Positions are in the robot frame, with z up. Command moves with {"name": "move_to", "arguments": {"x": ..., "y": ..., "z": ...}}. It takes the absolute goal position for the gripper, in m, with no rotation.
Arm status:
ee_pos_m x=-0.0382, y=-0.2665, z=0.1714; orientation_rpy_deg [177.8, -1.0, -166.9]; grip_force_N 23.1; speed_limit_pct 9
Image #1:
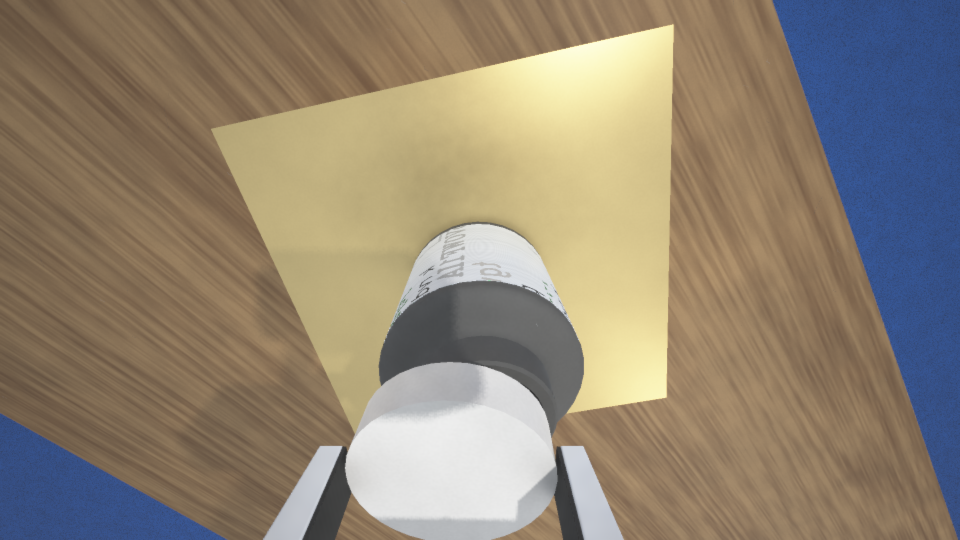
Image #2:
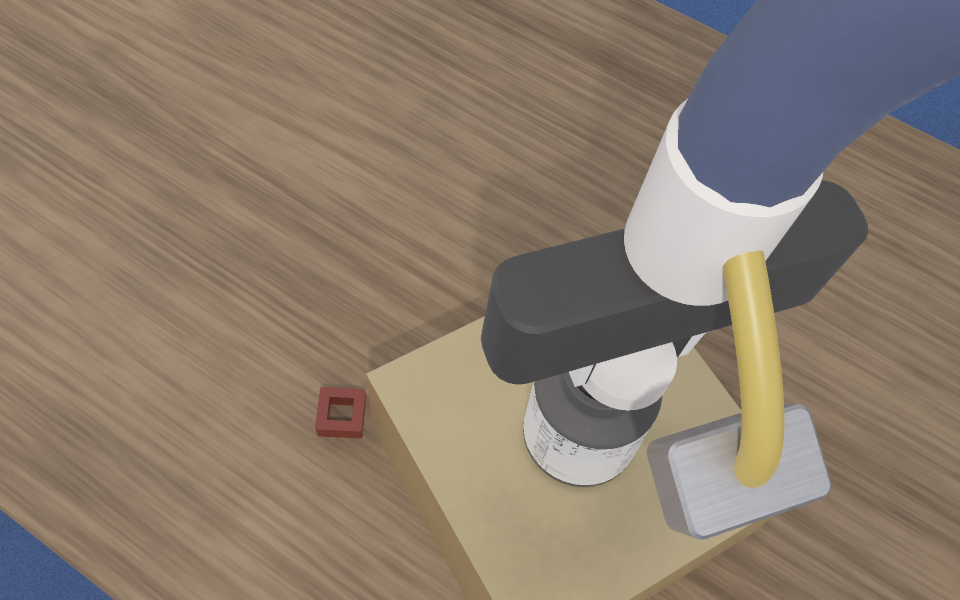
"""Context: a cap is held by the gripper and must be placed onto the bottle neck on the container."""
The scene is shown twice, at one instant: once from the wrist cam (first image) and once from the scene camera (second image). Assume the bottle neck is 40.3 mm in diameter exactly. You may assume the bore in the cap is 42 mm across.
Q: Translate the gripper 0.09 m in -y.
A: {"name": "move_to", "arguments": {"x": -0.0382, "y": -0.3565, "z": 0.1714}}

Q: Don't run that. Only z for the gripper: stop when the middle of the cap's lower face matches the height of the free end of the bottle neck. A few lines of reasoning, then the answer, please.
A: Now at x=-0.0382, y=-0.2665, z=0.1714
Move by x=0.0000, y=0.0000, z=-0.0058
x: -0.0382 + 0.0000 = -0.0382
y: -0.2665 + 0.0000 = -0.2665
z: 0.1714 - 0.0058 = 0.1656
Answer: {"name": "move_to", "arguments": {"x": -0.0382, "y": -0.2665, "z": 0.1656}}

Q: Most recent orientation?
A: [177.8, -1.0, -166.9]
